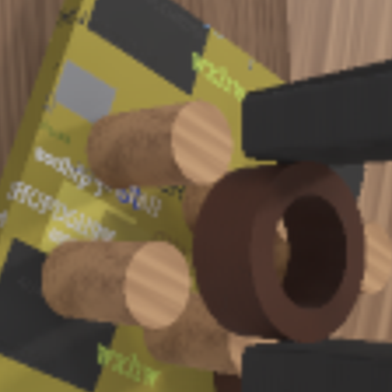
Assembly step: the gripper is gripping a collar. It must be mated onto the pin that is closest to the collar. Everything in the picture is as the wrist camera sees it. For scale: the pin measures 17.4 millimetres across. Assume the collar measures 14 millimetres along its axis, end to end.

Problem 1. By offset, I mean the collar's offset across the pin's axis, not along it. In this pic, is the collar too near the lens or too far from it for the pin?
Too near
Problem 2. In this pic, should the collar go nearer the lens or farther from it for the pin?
Farther
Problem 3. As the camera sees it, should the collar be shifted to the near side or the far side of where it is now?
the far side
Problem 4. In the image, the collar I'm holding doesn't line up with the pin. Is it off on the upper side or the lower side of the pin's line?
upper
